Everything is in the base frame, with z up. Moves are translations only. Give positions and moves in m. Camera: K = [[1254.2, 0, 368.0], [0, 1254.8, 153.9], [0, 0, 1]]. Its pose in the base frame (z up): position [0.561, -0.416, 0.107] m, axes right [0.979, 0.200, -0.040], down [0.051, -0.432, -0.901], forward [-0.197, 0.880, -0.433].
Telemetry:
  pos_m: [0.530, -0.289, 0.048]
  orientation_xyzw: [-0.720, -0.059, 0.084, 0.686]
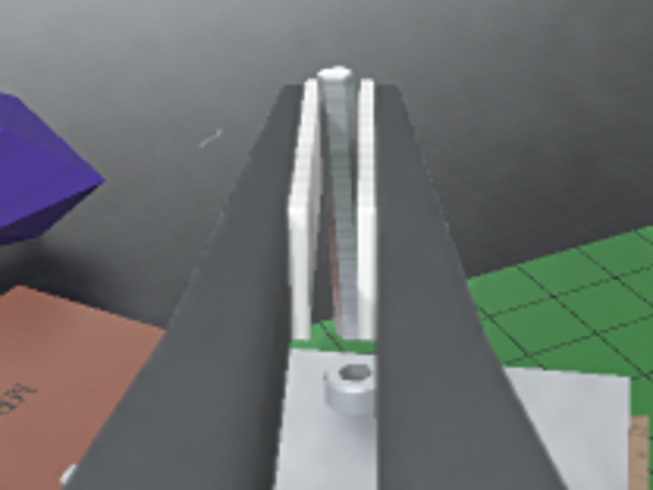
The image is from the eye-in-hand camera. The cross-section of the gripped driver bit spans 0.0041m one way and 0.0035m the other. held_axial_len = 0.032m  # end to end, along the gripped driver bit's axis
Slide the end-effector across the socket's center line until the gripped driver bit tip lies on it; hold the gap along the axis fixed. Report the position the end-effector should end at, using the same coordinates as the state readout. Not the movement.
[0.530, -0.289, 0.048]
